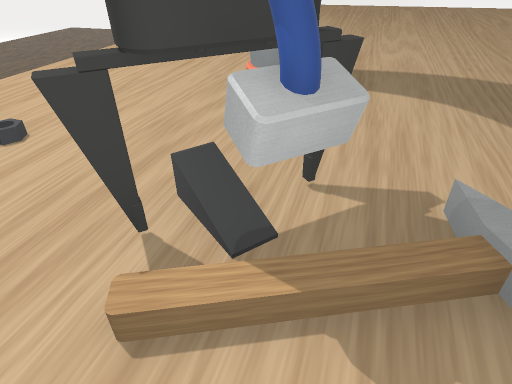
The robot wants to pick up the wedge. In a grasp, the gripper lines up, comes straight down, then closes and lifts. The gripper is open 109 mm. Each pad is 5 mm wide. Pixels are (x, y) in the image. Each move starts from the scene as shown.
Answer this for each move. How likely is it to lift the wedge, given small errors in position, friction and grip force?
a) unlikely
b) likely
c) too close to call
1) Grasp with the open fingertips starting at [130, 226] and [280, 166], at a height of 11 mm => b
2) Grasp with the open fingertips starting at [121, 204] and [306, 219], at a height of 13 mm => a
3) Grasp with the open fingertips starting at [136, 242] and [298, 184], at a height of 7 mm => b
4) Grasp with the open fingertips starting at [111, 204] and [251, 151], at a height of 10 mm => a
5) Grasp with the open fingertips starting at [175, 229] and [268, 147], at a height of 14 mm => c
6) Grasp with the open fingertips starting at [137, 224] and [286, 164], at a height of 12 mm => b
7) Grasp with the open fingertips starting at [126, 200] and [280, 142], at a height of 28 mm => a
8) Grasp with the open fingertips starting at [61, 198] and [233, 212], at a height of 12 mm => a
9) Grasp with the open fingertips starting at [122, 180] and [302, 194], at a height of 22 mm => a
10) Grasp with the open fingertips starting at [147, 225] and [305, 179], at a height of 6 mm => b
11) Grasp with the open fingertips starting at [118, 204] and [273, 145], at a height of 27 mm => a
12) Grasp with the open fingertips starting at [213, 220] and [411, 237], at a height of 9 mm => a
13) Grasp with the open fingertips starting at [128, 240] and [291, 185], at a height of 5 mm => b
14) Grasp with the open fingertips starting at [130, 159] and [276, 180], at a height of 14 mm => a
